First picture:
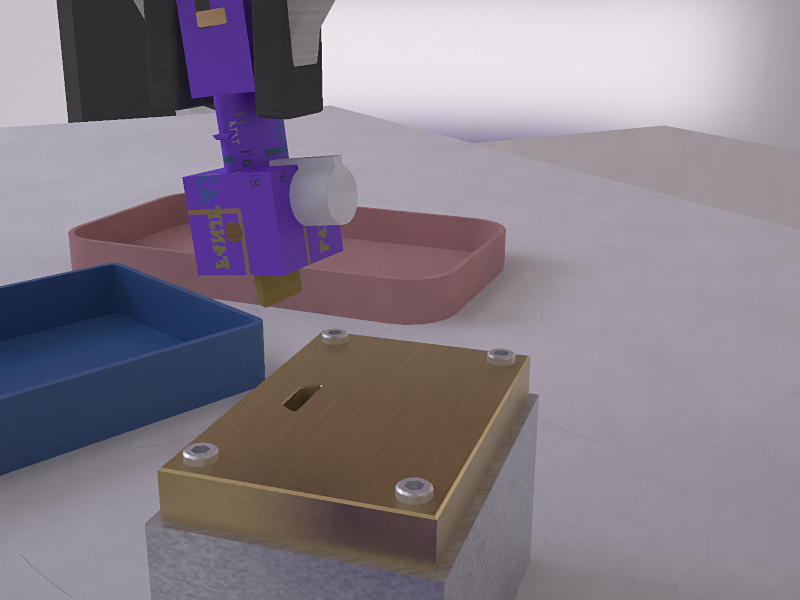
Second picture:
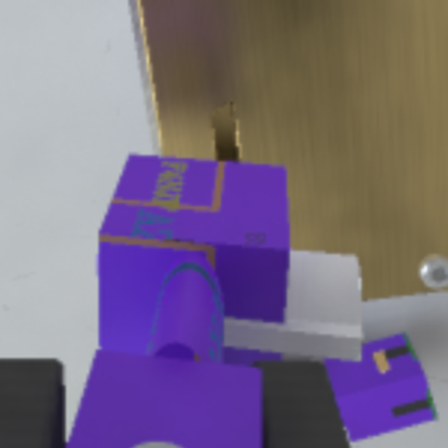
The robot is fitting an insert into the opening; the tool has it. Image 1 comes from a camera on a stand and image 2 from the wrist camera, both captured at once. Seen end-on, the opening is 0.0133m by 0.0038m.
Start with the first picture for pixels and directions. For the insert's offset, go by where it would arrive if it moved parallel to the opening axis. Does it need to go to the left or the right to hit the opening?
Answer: right
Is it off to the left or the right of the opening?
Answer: left
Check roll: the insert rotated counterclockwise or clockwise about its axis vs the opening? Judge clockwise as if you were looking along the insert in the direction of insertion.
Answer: clockwise
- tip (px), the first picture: (277, 299)
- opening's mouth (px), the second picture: (225, 139)
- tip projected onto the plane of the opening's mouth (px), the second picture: (198, 139)
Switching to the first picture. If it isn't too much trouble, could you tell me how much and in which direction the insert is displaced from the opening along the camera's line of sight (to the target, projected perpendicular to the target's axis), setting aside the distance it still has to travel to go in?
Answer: 2.4 mm away from the camera
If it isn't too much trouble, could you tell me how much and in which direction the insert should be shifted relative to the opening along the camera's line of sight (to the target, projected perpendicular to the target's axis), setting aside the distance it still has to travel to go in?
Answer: 2.4 mm toward the camera
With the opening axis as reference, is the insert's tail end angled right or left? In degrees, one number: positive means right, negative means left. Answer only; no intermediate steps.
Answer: -6
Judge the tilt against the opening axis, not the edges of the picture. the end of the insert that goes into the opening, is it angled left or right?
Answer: right
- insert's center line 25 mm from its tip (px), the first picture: (259, 173)
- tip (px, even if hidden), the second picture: (207, 203)
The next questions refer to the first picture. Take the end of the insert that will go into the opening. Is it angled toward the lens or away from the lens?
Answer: Toward the lens
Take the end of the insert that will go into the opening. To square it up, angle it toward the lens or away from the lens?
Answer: Away from the lens
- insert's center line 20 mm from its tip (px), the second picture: (195, 289)
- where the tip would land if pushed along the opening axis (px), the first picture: (280, 392)
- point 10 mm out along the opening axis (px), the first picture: (298, 350)
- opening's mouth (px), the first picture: (300, 396)
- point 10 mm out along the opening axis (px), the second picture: (232, 168)
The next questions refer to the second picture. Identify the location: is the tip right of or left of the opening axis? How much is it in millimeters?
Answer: 4.5 mm left
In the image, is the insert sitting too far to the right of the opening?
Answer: No
